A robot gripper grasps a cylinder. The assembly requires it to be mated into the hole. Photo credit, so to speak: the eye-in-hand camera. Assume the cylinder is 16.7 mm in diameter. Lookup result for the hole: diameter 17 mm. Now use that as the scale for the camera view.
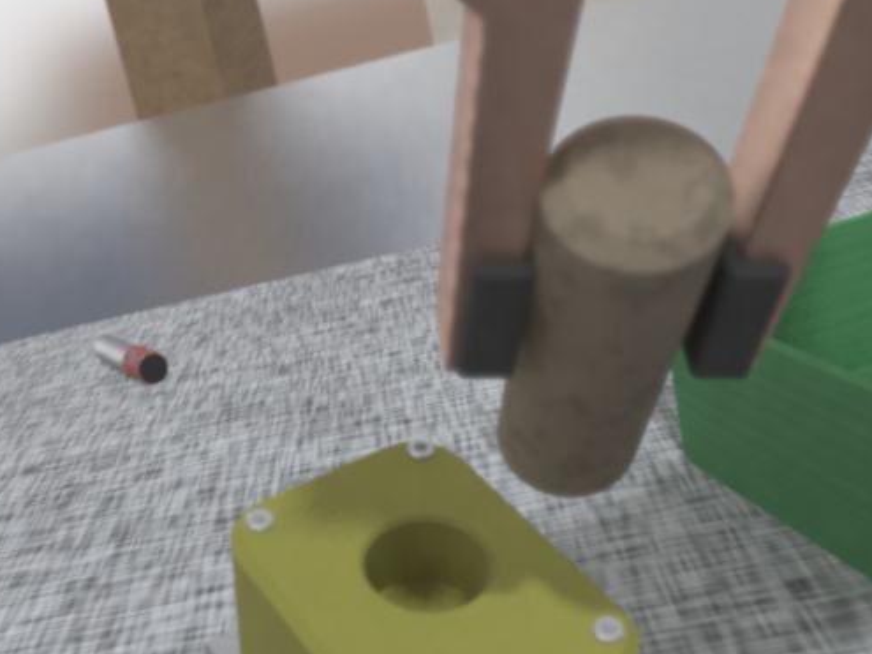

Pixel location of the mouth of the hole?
[427, 561]

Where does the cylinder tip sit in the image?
[564, 441]

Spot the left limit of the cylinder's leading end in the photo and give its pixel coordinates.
[512, 436]

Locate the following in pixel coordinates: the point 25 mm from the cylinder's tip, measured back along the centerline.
[594, 339]

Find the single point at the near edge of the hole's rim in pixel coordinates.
[420, 608]

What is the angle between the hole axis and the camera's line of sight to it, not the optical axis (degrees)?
43

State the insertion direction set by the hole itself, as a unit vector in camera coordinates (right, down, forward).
[0.06, 0.74, 0.67]

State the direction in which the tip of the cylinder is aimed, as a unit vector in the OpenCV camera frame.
[0.10, 0.42, 0.90]

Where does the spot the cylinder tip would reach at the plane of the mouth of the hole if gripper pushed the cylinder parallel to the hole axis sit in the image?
[546, 567]

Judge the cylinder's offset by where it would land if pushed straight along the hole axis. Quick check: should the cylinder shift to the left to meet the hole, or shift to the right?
It should shift to the left.

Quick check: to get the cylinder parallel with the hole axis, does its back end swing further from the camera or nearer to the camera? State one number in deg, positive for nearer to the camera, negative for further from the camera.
-23
